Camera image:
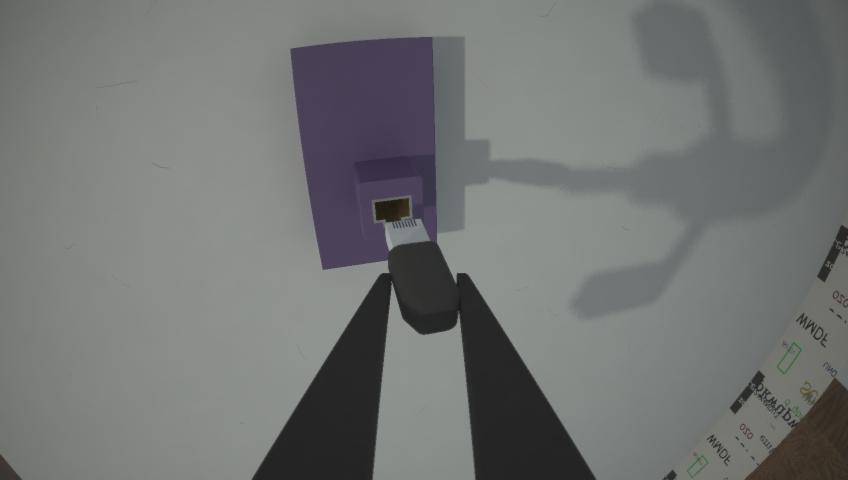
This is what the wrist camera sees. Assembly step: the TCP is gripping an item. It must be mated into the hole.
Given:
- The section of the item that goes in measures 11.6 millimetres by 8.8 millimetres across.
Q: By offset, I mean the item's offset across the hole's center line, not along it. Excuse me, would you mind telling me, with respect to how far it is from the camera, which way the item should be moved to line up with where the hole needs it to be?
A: Nearer the camera
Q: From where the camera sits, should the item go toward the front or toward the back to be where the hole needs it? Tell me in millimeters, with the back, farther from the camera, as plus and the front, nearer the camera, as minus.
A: -2.1 mm
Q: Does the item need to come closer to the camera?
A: Yes.
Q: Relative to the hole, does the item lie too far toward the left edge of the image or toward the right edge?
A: It lies too far toward the right edge.
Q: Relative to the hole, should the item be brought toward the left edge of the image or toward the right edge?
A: It should be brought toward the left edge.
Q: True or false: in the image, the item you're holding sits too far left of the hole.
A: False
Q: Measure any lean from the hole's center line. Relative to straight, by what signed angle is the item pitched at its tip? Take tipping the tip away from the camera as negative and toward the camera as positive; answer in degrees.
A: +9°
